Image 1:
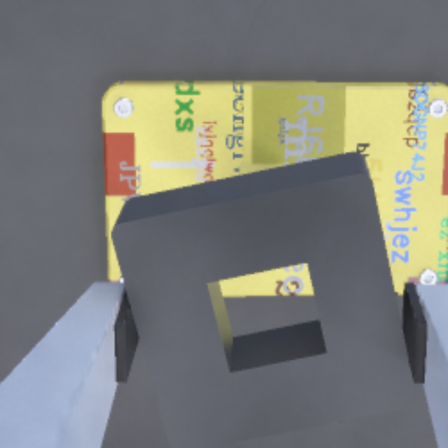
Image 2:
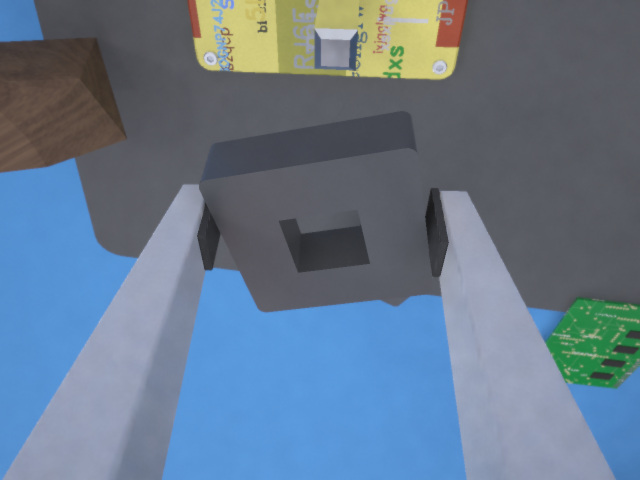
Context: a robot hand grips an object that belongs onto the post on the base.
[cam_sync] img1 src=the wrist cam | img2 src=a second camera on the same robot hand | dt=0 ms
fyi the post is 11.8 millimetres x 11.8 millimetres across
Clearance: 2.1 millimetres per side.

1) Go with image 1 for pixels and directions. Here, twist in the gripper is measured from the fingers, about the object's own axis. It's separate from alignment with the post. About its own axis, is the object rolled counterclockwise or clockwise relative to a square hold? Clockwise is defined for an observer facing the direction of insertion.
counterclockwise
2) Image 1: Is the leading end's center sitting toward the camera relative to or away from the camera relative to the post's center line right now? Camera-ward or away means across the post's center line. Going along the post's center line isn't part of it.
toward
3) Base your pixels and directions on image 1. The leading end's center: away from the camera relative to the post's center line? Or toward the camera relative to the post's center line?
toward
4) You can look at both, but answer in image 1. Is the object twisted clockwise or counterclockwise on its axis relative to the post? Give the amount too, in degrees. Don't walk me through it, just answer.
counterclockwise, 13°
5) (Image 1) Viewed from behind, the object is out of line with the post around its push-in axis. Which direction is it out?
Counterclockwise
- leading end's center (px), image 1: (268, 286)
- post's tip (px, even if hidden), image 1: (265, 233)
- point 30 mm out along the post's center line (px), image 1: (269, 291)
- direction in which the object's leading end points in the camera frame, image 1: [-0.03, -0.26, 0.96]
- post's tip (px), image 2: (335, 53)
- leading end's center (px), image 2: (327, 203)
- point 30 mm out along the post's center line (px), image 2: (329, 112)
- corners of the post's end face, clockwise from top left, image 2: (321, 38), (350, 40), (348, 67), (320, 66)
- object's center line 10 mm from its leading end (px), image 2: (326, 235)
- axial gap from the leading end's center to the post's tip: 50.5 mm
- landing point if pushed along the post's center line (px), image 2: (337, 88)
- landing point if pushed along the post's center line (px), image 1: (261, 189)
